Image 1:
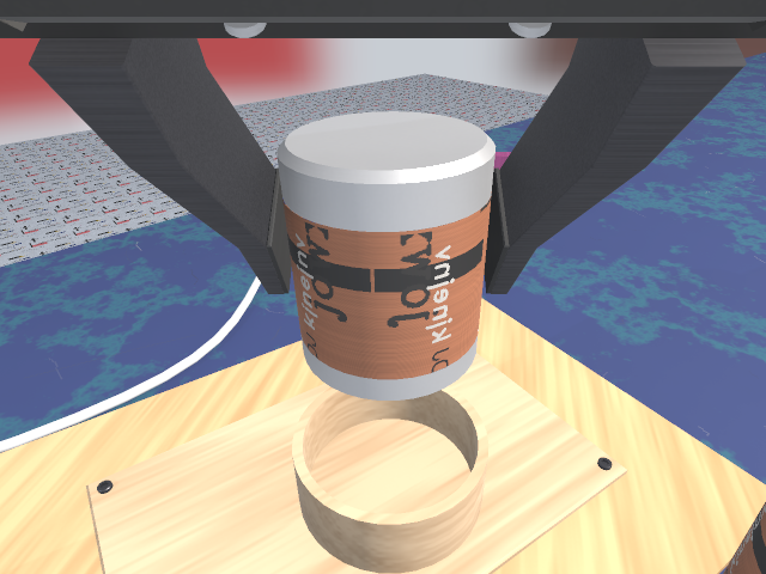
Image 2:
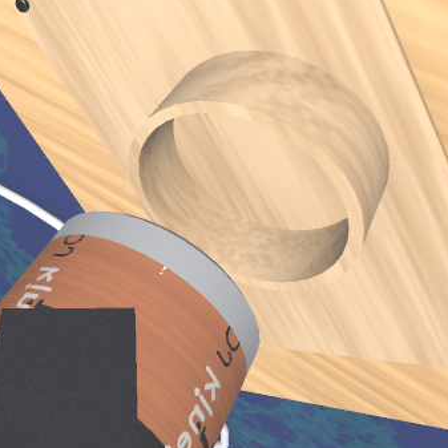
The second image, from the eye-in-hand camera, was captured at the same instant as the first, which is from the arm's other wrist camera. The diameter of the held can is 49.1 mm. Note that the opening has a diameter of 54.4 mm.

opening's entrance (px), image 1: (390, 435)
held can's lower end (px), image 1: (389, 344)
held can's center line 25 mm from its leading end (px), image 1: (388, 269)
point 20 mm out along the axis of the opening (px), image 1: (389, 387)
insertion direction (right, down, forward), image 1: [0.01, 0.85, 0.53]
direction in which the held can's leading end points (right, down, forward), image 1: [0.02, 0.84, 0.54]
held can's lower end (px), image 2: (154, 288)
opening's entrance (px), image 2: (233, 203)
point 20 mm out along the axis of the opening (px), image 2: (198, 259)
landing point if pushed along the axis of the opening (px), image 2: (215, 196)
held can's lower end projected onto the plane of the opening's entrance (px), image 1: (390, 424)
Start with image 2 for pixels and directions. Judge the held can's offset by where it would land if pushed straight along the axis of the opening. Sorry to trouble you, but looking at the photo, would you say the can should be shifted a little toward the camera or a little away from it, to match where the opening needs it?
toward
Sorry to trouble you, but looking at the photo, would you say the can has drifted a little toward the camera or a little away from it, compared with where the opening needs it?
away
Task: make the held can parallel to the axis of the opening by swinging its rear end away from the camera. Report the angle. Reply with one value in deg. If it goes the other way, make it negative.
0
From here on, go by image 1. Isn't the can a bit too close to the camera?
No
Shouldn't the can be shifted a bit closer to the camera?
Yes
